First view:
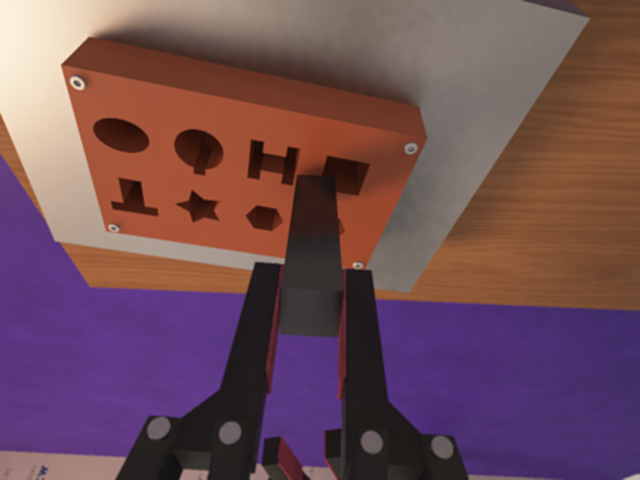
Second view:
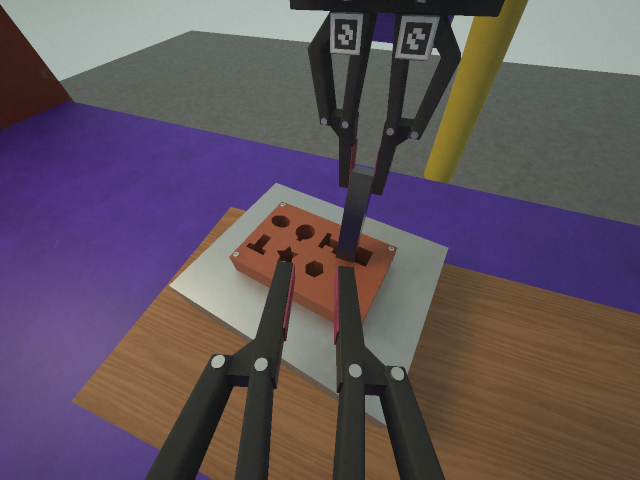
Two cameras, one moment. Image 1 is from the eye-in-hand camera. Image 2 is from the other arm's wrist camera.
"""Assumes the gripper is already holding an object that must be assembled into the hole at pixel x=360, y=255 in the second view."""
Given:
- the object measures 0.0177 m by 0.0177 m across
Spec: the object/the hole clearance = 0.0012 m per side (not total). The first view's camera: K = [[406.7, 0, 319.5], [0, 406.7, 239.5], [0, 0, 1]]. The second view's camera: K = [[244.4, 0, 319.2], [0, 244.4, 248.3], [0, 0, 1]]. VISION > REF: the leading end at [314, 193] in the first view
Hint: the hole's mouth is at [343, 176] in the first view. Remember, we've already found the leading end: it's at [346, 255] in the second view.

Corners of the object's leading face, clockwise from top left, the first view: [296, 174], [335, 176], [331, 210], [295, 208]
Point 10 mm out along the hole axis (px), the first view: [343, 190]
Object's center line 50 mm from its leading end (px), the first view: [312, 248]
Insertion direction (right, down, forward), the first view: [0.03, -0.74, 0.67]
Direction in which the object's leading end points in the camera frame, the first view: [0.00, -0.51, 0.86]
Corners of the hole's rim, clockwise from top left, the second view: [355, 245], [373, 252], [365, 266], [347, 258]
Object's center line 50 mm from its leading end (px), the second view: [355, 211]
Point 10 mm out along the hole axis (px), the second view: [361, 249]
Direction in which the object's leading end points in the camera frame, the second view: [-0.10, 0.80, 0.60]
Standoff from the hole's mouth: 4.3 mm
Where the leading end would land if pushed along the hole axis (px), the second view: [346, 257]
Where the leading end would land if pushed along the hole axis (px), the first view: [315, 187]

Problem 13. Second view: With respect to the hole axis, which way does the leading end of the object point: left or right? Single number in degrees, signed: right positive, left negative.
-3

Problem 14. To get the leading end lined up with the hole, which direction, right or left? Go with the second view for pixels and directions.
Right

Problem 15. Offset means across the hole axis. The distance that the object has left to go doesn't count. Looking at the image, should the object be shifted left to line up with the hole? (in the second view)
No

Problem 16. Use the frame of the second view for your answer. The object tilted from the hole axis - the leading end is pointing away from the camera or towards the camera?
Towards

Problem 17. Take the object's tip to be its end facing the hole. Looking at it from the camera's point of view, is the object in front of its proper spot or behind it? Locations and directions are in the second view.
front

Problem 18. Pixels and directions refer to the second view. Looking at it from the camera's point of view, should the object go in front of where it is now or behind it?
behind

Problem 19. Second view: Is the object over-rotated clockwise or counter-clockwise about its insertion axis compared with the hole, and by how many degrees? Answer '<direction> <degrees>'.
counter-clockwise 8

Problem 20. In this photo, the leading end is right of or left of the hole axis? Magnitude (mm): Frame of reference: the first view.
Left, 13.3 mm
